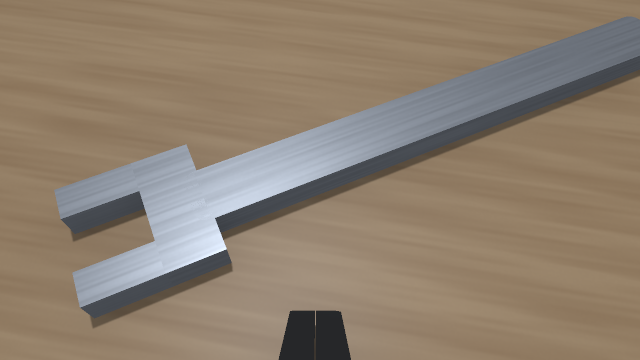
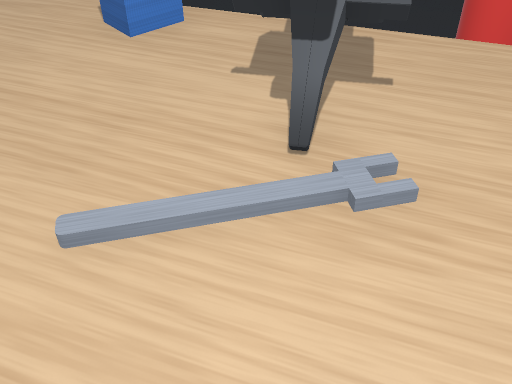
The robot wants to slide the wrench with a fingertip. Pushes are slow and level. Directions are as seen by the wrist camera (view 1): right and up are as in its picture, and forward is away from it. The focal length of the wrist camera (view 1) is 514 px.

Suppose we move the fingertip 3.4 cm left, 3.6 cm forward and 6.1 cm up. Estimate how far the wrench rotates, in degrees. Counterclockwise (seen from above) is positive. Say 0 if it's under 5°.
-26
